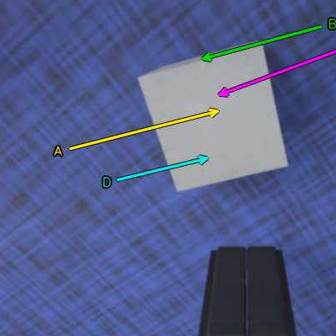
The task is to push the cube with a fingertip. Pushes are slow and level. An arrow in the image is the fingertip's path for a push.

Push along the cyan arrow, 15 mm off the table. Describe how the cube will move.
It slides, and turns counterclockwise by about 35° (seen from above).
